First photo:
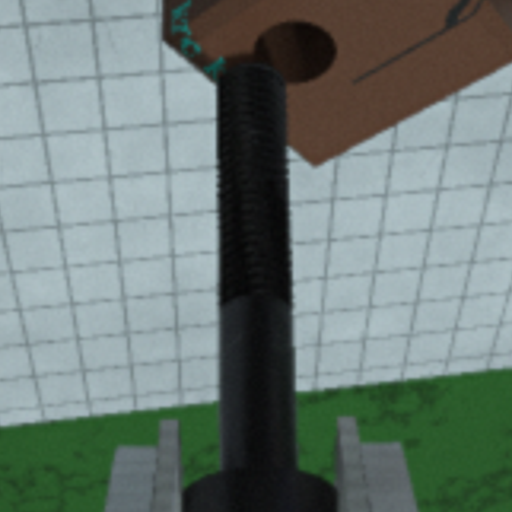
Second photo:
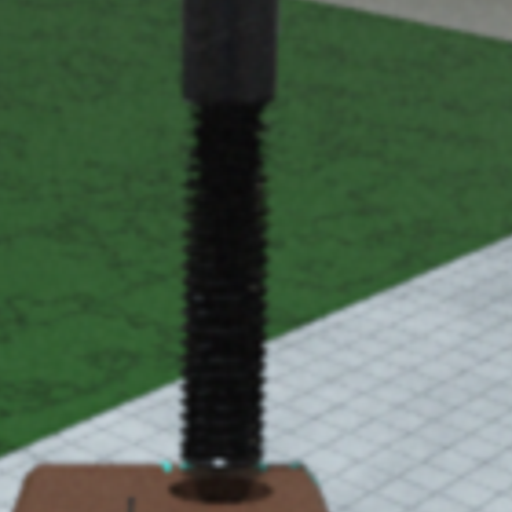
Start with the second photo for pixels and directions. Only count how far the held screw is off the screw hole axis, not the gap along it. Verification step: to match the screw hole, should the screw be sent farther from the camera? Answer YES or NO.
NO
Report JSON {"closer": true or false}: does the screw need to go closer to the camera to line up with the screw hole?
{"closer": true}
